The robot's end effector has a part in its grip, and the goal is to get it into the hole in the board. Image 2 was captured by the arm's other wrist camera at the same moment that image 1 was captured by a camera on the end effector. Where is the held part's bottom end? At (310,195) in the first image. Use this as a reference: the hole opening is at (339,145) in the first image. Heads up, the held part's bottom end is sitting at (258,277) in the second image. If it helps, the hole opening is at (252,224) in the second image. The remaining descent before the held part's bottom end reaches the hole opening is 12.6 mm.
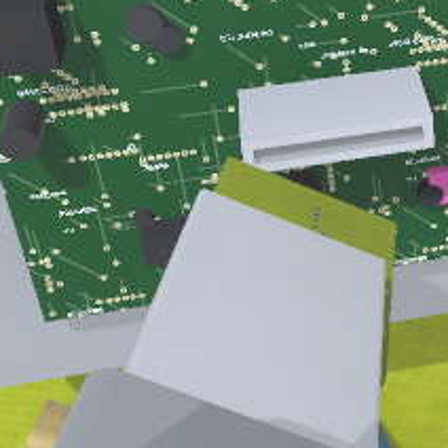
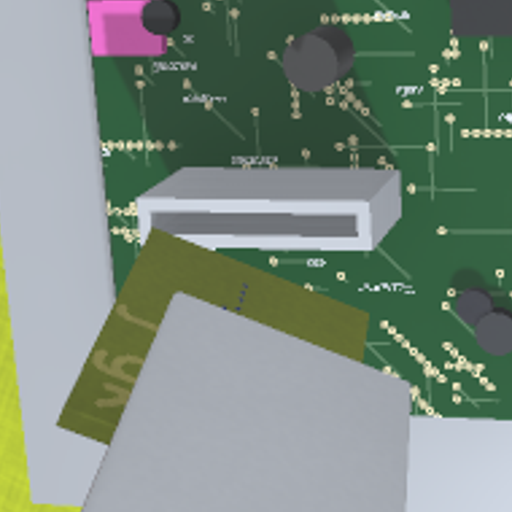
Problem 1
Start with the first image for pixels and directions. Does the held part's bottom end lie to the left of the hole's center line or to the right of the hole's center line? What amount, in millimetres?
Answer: left, 5 mm
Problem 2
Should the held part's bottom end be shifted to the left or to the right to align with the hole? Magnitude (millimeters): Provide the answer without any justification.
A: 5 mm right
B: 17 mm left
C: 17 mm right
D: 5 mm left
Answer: A
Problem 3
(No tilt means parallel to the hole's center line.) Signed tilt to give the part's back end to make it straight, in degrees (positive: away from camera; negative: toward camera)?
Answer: +10°
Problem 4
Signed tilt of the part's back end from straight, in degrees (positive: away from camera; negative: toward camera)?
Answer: -10°
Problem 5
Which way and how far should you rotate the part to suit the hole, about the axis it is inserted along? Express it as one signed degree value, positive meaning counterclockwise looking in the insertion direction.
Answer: +28°
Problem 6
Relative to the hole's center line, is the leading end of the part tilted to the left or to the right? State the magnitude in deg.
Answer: right, 10 degrees
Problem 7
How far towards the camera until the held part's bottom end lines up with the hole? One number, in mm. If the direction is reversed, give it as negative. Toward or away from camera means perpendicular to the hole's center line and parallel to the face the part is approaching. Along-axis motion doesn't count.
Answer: -2
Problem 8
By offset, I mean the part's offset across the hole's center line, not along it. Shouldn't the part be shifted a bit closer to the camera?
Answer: No
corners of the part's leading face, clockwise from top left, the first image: (228,155), (396,222), (389,234), (222,167)
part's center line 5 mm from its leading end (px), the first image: (306,214)
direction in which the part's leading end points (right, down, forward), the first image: [0.01, -0.36, 0.93]
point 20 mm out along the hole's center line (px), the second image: (182,284)
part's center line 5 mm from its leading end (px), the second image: (251,302)
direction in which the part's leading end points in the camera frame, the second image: [0.01, -0.36, 0.93]
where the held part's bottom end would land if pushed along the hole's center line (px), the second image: (297,240)
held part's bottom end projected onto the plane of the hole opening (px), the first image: (302,140)
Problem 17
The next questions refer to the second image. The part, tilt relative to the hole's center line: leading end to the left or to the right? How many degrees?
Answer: left, 11 degrees
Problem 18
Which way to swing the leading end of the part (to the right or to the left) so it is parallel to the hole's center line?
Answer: right
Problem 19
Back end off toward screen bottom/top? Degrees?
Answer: Toward screen bottom, 9°
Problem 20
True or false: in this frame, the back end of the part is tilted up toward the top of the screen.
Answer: False
